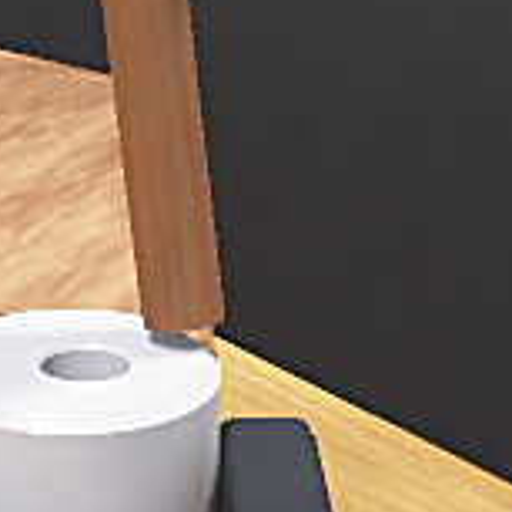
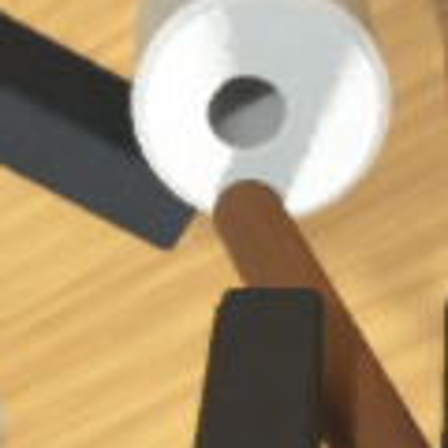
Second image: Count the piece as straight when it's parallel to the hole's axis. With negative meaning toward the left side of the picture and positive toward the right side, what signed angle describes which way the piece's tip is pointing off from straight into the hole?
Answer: -9°
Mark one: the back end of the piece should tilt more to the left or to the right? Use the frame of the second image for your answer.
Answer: left
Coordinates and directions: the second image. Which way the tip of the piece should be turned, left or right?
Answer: It should be turned to the right.
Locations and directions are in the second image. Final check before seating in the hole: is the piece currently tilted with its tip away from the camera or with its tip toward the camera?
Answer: It is tilted with its tip 3° away from the camera.
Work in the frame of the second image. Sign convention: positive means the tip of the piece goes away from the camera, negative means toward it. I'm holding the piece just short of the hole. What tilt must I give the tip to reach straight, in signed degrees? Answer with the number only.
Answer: -3
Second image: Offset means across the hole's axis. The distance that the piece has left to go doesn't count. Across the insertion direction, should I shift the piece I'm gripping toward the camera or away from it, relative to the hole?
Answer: I should shift it toward the camera.
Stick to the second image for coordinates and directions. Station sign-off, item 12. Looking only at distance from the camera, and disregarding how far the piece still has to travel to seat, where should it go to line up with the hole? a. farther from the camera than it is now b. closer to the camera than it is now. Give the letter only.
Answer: b
